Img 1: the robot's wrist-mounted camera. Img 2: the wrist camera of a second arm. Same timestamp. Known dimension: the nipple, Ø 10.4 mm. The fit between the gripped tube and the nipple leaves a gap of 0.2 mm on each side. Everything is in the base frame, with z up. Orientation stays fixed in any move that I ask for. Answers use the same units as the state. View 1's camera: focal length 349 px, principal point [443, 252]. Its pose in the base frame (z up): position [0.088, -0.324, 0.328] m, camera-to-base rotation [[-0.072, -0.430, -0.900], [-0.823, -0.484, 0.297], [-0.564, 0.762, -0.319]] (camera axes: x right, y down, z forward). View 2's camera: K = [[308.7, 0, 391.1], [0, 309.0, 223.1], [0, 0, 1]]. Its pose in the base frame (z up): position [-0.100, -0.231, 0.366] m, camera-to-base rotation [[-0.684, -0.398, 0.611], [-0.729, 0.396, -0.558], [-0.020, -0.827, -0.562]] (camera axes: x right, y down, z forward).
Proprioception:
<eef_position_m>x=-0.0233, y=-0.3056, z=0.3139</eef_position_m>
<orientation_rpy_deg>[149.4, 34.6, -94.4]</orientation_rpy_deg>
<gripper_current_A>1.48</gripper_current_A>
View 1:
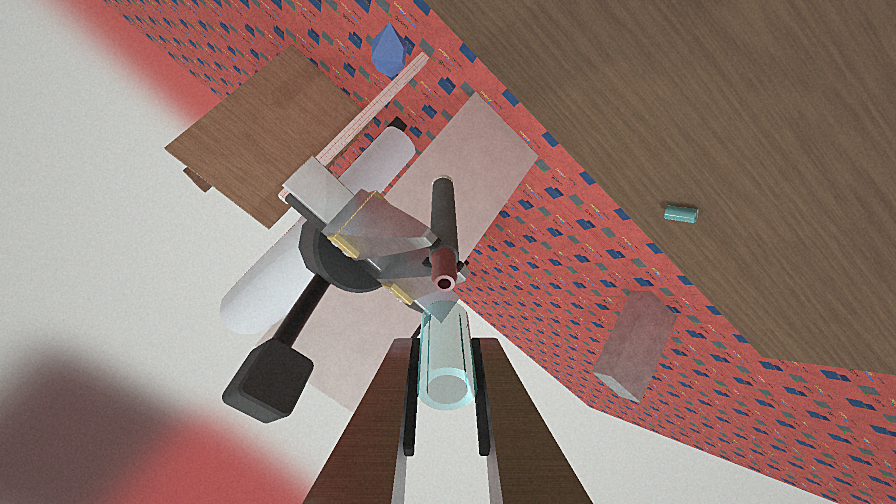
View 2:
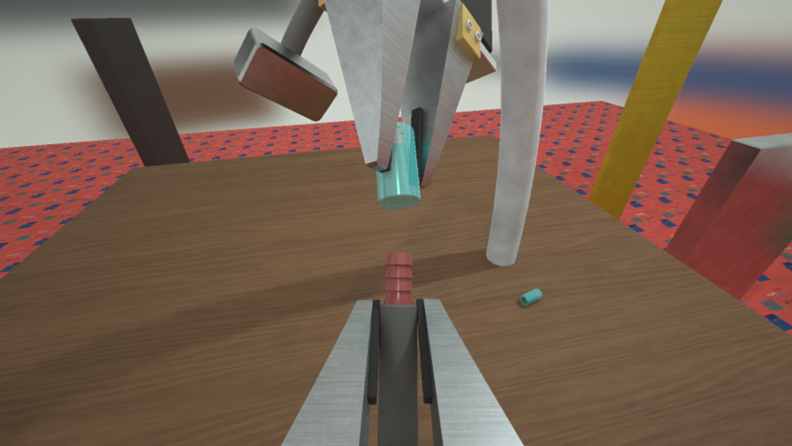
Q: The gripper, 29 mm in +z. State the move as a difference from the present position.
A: x=0.0000, y=0.0000, z=0.0290
